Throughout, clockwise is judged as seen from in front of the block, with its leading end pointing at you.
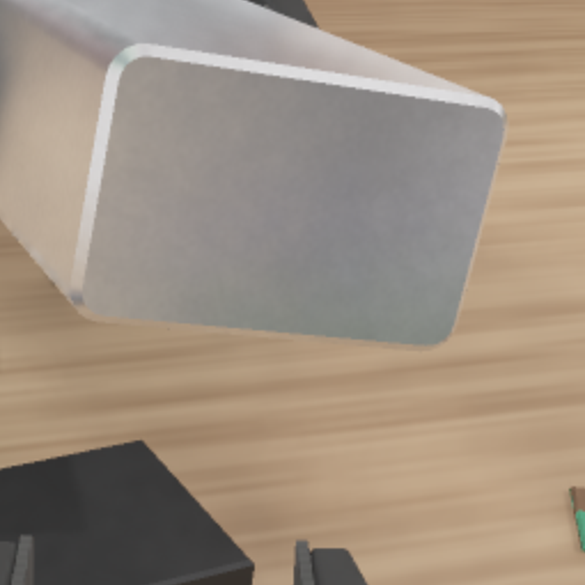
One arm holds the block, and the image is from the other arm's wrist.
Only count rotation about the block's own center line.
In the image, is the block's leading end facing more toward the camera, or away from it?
Toward
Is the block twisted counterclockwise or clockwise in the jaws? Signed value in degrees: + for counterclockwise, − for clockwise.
-9
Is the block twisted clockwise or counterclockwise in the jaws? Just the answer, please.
Clockwise
